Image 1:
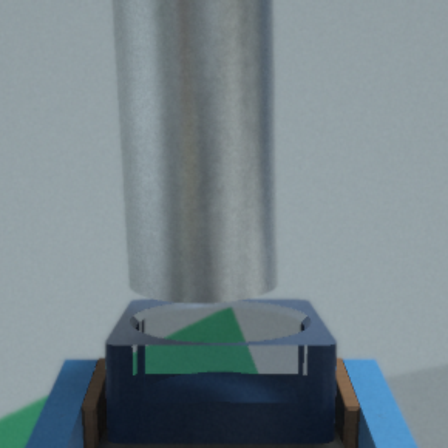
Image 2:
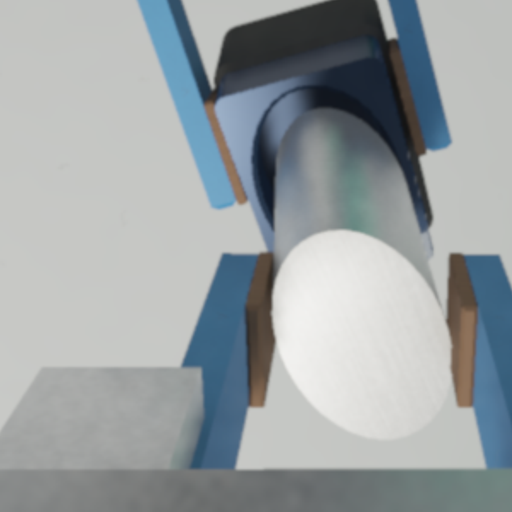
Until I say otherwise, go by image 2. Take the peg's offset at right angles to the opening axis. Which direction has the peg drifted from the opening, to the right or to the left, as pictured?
It has drifted to the right.
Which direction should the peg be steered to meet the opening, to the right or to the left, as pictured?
It should be steered to the left.
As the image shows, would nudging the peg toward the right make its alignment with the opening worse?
Yes
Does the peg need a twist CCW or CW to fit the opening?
It needs a 6.0° twist CW.
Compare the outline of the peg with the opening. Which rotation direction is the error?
Counterclockwise
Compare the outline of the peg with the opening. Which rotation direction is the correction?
Clockwise
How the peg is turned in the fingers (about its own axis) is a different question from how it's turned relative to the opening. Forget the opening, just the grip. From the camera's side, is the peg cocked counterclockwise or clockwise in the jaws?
counterclockwise
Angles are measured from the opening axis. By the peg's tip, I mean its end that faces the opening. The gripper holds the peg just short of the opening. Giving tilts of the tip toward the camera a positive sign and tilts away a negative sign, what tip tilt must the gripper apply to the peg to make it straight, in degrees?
+3.3°
